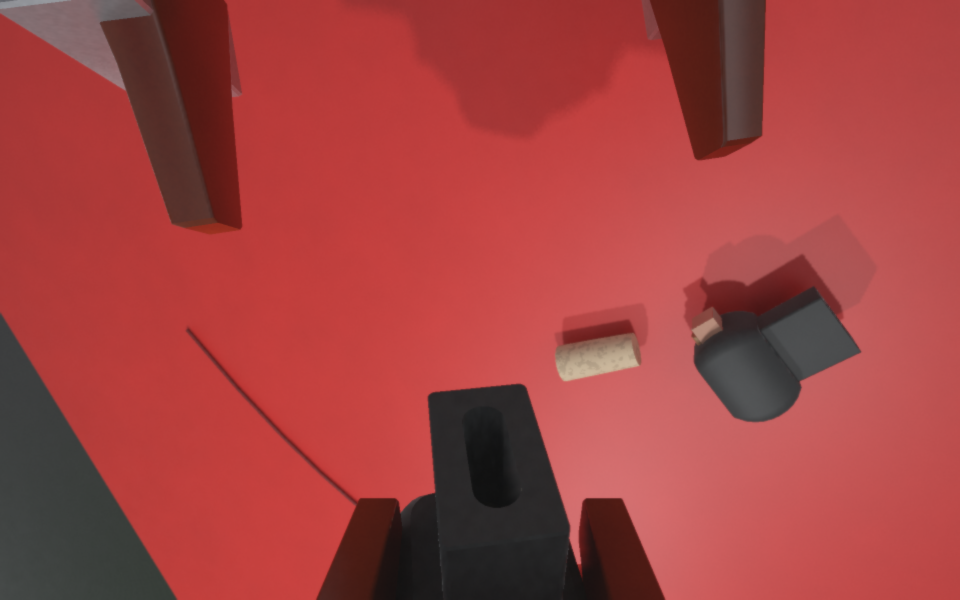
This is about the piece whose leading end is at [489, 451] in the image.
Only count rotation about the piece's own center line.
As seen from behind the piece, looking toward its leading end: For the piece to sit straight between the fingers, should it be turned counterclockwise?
Yes

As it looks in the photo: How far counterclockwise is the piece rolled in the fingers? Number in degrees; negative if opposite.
9

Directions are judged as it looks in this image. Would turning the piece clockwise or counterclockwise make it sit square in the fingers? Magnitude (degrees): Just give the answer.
Clockwise, 9°

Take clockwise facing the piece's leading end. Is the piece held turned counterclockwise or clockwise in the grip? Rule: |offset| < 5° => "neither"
Counterclockwise
